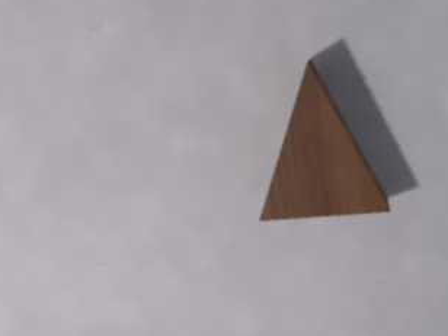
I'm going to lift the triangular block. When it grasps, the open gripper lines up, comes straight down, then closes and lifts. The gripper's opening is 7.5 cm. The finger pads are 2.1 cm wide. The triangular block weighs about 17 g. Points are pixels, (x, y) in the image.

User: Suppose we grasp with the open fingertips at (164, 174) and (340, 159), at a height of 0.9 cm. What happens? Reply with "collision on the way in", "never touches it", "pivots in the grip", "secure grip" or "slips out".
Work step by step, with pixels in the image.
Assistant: Way in: a finger hits the triangular block at (345, 191).
Answer: collision on the way in
